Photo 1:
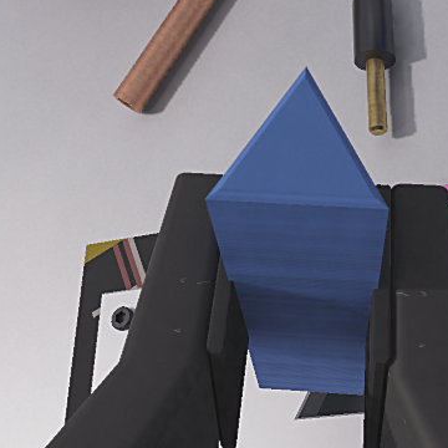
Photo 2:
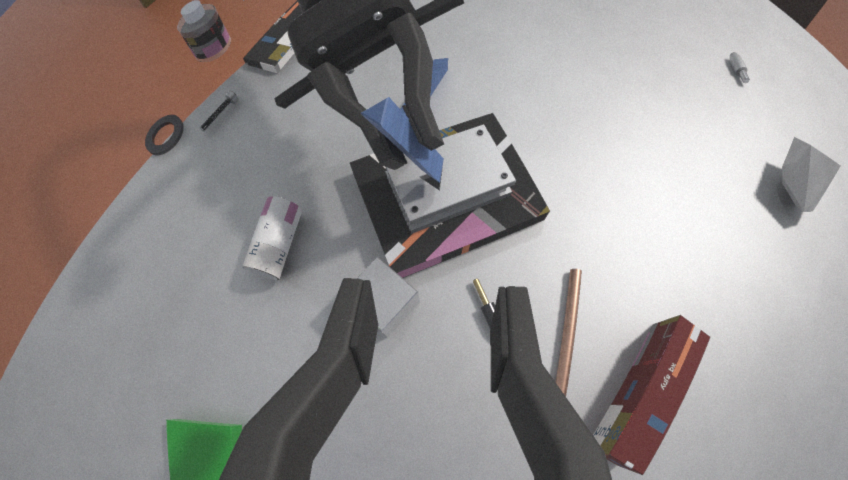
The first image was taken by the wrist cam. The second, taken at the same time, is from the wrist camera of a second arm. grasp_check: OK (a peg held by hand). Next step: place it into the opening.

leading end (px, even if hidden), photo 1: [312, 362]
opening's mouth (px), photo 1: [342, 384]
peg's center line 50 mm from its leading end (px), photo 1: [305, 246]
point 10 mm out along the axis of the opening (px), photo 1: [317, 367]
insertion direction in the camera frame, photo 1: [0.40, 0.48, 0.78]
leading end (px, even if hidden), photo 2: [435, 170]
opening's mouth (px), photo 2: [433, 178]
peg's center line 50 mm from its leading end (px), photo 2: [398, 133]
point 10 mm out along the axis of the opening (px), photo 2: [433, 170]
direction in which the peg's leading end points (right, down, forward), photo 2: [0.37, 0.21, 0.90]
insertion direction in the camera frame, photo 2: [0.02, 0.34, 0.94]
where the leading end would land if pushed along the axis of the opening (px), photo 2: [435, 179]
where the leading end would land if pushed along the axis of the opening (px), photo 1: [337, 379]
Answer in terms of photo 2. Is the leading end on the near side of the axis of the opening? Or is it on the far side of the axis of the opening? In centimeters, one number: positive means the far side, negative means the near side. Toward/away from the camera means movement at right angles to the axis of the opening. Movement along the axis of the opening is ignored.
-0.04
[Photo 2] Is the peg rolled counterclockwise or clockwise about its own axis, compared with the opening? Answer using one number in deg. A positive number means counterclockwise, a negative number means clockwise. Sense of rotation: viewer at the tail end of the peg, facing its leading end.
-4
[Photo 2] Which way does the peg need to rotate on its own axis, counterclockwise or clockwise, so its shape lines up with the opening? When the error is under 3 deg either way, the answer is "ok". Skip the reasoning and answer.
counterclockwise
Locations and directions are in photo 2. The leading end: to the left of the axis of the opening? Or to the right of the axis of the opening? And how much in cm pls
right, 0.11 cm
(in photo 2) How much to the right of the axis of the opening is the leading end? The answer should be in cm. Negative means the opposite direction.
0.11
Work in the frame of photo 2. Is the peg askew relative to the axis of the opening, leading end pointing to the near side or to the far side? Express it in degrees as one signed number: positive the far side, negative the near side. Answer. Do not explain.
7
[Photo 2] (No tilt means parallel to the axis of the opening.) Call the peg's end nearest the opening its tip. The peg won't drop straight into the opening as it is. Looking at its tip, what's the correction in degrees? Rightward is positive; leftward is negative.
-21°
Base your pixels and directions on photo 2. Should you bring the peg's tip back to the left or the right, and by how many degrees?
The left, 21°
